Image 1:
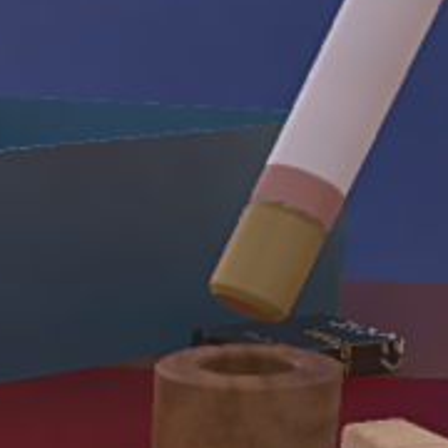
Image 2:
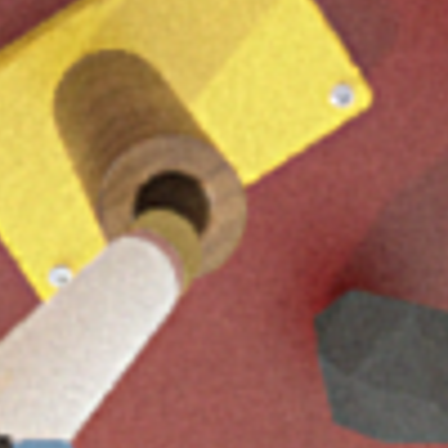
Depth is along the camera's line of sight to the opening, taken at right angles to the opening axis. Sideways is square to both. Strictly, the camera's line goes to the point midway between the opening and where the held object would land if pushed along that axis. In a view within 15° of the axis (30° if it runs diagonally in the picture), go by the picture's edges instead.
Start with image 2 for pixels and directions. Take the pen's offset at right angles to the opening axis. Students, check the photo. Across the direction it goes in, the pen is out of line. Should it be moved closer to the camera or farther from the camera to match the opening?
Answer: Closer
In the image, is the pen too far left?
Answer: Yes
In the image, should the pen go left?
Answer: No
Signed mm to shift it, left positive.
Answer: -3.6 mm
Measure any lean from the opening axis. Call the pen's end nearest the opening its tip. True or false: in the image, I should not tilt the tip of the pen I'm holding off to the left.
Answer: False
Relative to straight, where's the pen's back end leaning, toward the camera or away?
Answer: It's leaning toward the camera.
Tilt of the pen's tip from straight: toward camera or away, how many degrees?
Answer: Away, 24°
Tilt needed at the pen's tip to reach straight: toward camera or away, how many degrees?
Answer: Toward, 24°
